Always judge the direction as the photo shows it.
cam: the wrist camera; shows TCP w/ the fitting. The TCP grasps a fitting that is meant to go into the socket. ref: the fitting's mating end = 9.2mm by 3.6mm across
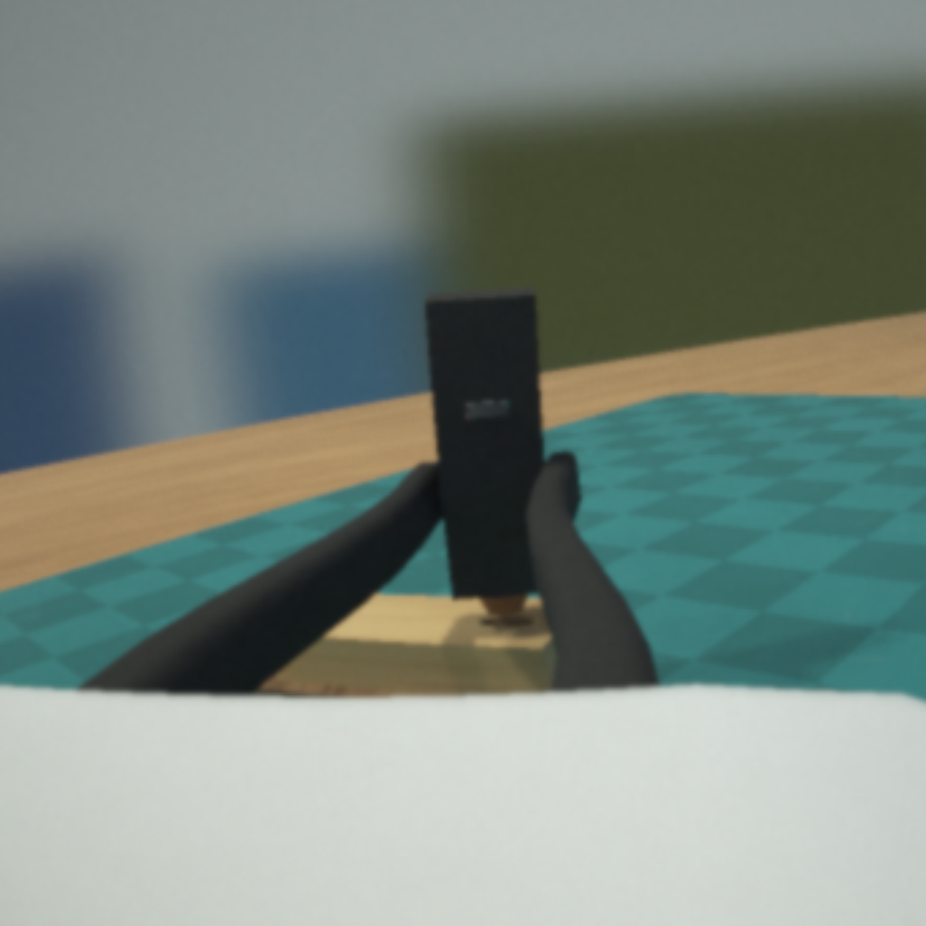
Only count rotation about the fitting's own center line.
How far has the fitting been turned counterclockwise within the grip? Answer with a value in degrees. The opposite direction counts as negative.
12.0
